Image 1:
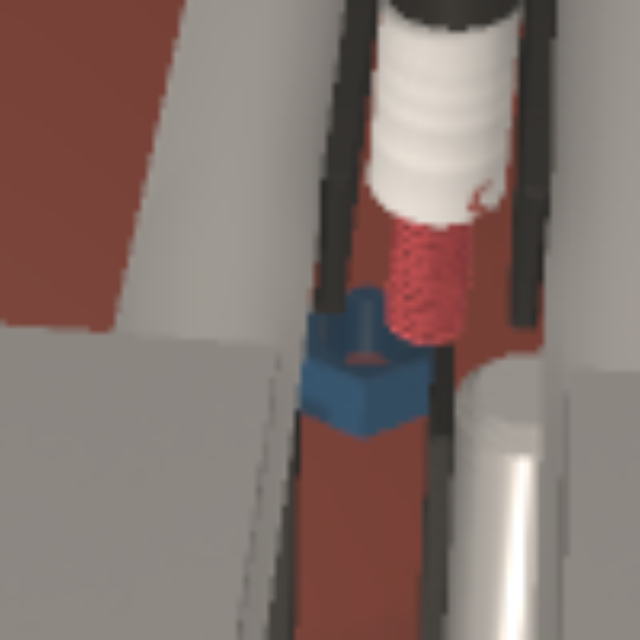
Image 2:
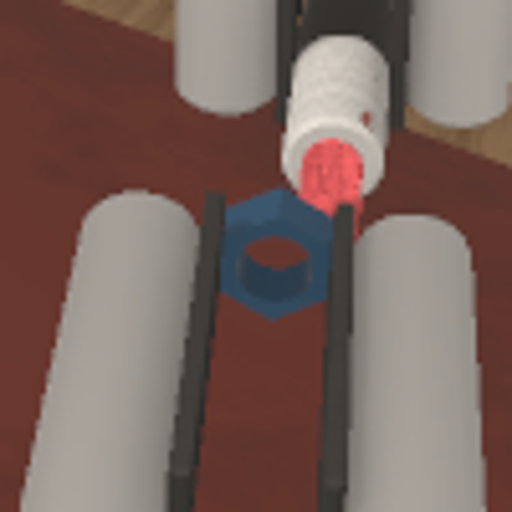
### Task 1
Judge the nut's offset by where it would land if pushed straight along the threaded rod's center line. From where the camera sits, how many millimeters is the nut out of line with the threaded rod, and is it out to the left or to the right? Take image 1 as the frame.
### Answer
4 mm, to the left

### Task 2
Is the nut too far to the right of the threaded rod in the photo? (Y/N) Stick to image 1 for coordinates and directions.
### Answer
N

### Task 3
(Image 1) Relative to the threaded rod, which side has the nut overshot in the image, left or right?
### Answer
Left
